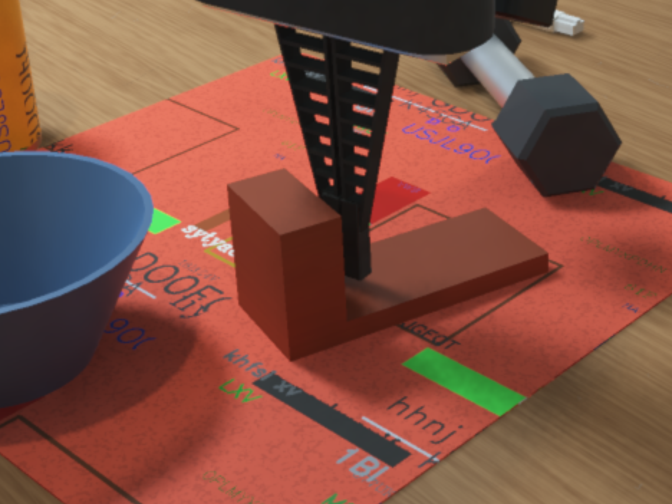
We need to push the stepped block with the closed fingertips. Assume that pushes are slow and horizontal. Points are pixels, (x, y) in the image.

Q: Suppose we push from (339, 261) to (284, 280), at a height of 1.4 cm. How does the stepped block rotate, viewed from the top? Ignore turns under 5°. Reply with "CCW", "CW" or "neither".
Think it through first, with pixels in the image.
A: In the image, it goes mostly left.
The center of mass is at (341, 265). Projected to the push's height, it's at (342, 277).
The push's line passes above the center of mass.
Pushing left, above the center of mass, turns it counterclockwise.
Answer: CCW
